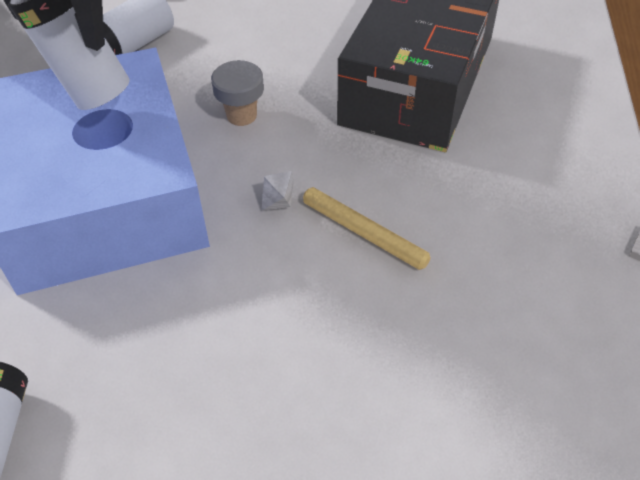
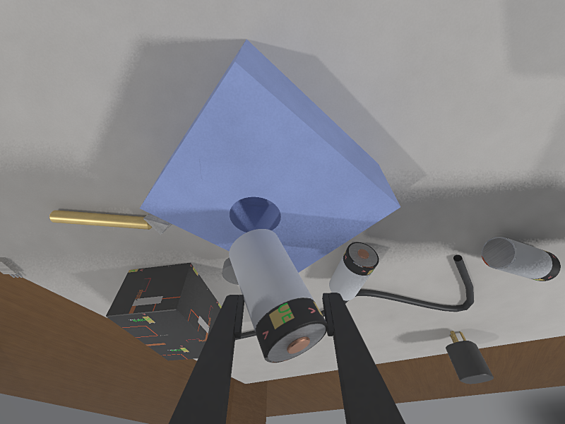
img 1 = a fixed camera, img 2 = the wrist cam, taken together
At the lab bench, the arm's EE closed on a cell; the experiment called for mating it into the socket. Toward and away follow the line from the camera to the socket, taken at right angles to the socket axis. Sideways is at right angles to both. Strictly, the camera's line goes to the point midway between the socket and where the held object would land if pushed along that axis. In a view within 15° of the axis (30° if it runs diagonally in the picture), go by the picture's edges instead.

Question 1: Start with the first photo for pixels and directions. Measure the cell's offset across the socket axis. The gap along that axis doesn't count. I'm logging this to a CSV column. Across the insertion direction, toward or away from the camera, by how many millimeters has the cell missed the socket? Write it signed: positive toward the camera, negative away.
-4.1

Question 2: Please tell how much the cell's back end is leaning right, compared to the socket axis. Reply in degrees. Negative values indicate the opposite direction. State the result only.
-15

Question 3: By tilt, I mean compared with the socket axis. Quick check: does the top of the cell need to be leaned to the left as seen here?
No.

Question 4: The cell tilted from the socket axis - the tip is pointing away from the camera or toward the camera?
Toward

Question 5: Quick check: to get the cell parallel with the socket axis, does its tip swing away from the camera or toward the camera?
Away
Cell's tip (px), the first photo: (103, 93)
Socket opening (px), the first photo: (102, 128)
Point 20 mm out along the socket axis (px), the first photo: (91, 94)
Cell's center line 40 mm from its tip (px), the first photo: (51, 11)
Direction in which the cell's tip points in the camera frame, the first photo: [0.36, 0.71, 0.60]
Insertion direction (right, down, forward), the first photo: [0.01, 0.63, 0.78]
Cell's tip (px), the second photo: (254, 248)
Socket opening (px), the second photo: (255, 216)
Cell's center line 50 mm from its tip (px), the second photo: (297, 343)
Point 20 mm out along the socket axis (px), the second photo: (252, 246)
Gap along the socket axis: 15.9 mm
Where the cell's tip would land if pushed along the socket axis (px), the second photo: (256, 225)
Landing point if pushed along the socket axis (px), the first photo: (112, 120)

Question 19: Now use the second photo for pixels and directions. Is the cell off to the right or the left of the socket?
It's off to the right.

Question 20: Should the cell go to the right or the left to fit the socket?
It should go to the left.
